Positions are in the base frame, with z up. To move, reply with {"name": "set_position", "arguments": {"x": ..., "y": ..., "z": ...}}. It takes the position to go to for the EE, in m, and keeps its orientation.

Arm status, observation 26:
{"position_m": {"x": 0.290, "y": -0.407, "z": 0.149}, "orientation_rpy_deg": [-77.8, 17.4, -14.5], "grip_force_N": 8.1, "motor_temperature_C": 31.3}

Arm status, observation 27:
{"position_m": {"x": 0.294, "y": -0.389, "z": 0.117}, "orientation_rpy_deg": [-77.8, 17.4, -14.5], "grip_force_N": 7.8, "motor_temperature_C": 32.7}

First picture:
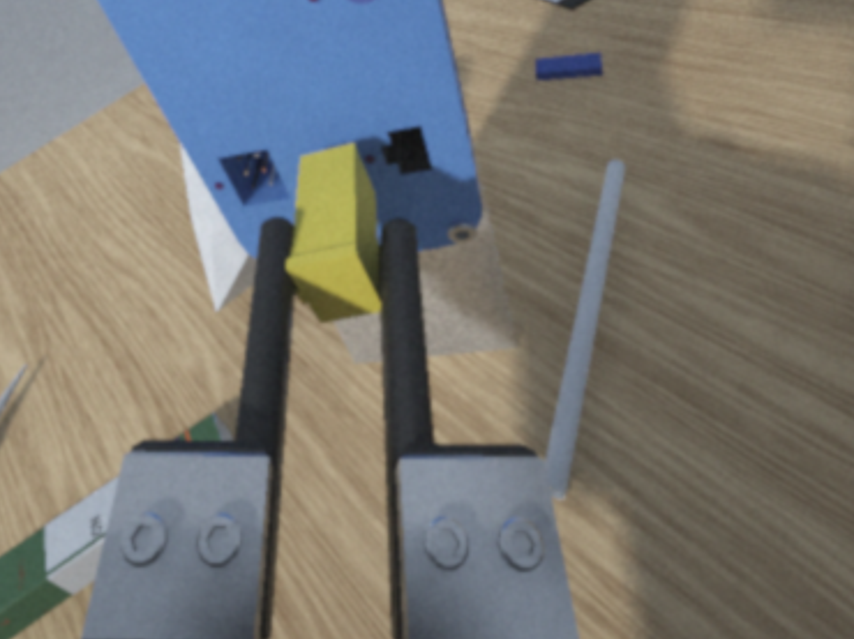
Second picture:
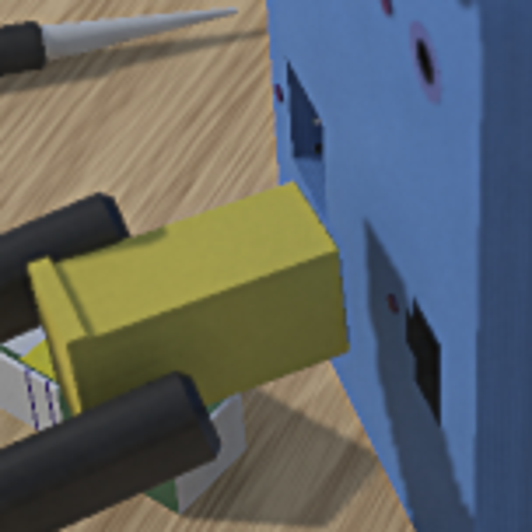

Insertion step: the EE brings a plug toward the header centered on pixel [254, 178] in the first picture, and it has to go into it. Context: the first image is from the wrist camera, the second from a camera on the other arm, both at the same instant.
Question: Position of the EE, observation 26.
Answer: {"x": 0.290, "y": -0.407, "z": 0.149}

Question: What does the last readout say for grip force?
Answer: 7.8 N
